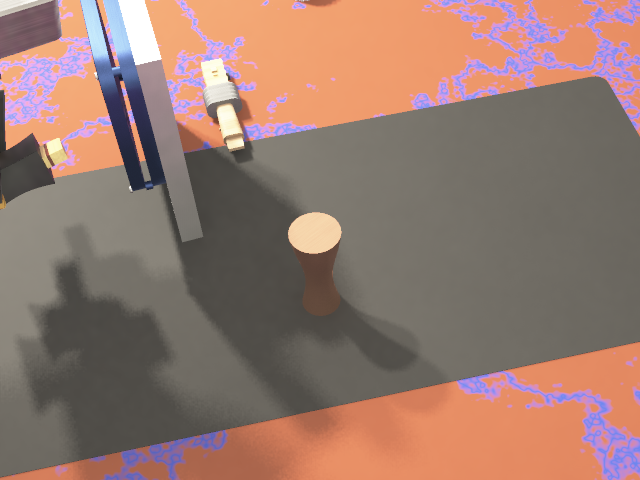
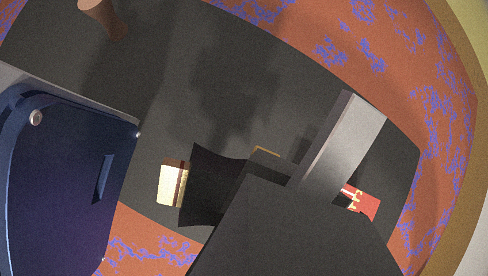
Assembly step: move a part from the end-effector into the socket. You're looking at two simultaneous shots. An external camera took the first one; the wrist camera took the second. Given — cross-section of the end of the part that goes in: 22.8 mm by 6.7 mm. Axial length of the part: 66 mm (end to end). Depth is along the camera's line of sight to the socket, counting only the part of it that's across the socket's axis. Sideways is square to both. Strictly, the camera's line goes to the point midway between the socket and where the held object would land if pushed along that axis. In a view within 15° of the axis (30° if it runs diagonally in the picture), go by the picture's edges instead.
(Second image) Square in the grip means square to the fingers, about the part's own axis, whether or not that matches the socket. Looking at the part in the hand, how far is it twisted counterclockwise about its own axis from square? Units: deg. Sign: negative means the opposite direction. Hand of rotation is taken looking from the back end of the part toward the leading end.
-1
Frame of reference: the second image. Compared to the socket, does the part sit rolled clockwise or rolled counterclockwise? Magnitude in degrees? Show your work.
Across its leading end, its midline runs from [157, 197] to [162, 161]
Matched to the socket, that would run from [156, 202] to [164, 157]
So it's rolled about 26° counterclockwise
=> counterclockwise, 26°
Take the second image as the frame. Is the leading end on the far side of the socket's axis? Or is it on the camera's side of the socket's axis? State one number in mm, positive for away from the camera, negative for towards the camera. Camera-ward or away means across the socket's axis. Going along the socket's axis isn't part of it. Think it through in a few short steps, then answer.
The second image: leading end at [159, 180], socket at [102, 179]
The first image: leading end at [63, 147], socket at [113, 121]
Let g be the gap along the axis, d the offset away from the second image's camera, and s the offset downward in the second image
s ≈ -12.4 mm
In the second image it looks 24.2 mm out along the axis: 0.92 g + 0.4 d + 0.02 s = 24.2
In the first image it looks 7.4 mm across the axis (down is positive): 0.49 d - 0.87 s = 7.4
Solving: g = 29.6 mm, d = -6.9 mm
=> -6.9
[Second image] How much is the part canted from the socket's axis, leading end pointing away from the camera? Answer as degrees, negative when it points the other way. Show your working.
If it were straight, the part would be seen about 81° from end-on
It's seen about 86° from end-on
Its back end leans 86 - 81 = 5° away from the camera, so its leading end points towards the camera
=> -5
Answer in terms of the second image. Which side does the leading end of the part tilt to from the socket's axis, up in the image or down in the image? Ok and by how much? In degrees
down, 12°
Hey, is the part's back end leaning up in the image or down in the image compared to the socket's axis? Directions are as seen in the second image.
up
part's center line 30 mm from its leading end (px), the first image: [13, 172]
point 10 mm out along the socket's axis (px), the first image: [96, 126]
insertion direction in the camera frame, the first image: [0.96, -0.25, 0.13]
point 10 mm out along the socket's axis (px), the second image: [117, 188]
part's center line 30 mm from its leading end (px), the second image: [221, 193]
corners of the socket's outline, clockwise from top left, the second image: [104, 157], [113, 156], [100, 199], [92, 203]
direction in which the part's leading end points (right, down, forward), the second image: [-0.93, -0.23, -0.29]
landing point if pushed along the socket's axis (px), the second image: [107, 154]
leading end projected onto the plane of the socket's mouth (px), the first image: [116, 135]
